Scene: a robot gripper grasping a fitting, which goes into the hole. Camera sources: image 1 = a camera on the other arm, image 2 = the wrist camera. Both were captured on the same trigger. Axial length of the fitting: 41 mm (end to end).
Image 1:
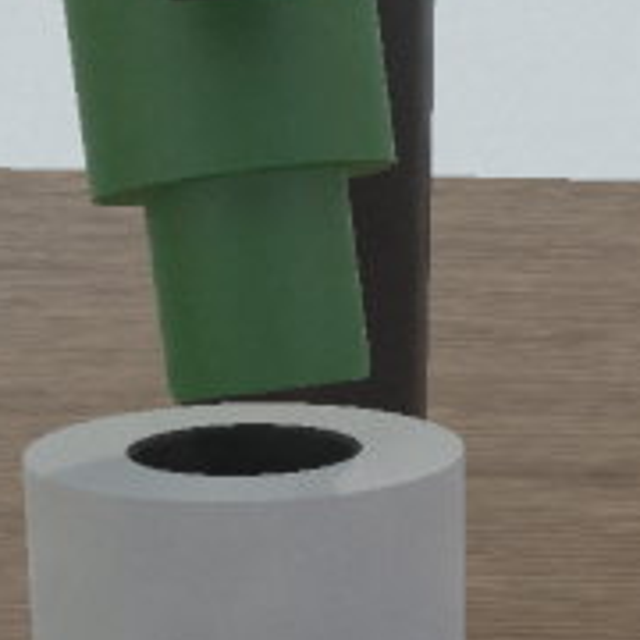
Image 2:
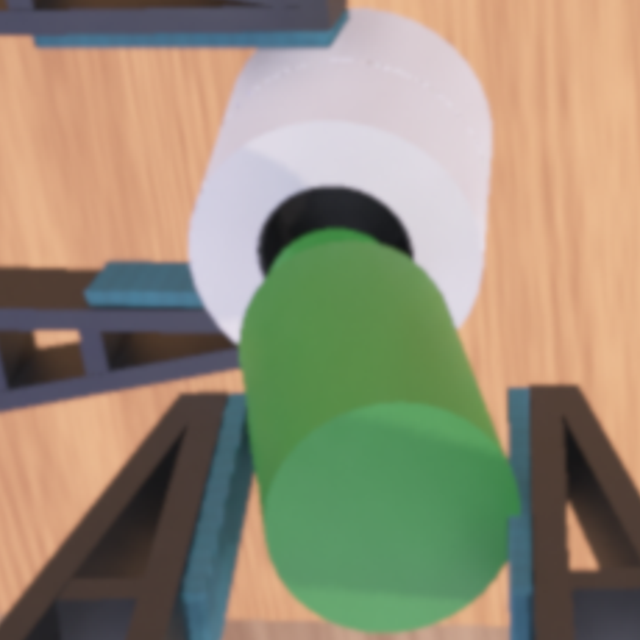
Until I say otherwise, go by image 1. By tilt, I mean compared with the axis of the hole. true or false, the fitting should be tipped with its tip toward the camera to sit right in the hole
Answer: false

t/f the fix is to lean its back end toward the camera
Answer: true

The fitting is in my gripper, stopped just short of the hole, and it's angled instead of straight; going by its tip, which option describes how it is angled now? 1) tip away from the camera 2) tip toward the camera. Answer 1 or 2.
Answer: 2

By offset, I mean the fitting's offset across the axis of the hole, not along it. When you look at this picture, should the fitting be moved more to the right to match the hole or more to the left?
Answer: left

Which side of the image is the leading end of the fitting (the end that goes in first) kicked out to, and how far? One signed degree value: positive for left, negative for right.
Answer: -6°

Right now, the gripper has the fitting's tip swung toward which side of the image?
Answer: Right

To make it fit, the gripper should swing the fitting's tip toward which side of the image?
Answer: Left
